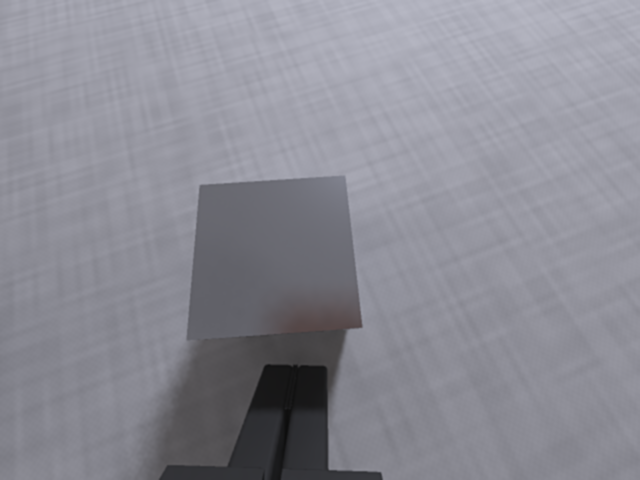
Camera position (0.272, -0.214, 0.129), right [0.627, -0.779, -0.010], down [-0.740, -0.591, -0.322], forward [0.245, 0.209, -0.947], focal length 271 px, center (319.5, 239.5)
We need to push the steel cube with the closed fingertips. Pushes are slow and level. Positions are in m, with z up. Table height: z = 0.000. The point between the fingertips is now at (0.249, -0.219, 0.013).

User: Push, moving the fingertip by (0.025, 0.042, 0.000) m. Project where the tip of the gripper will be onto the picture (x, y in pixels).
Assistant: (260, 270)

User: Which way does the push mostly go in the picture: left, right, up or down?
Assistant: up

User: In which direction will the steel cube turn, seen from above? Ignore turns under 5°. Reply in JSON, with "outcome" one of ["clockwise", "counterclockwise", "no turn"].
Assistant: {"outcome": "clockwise"}
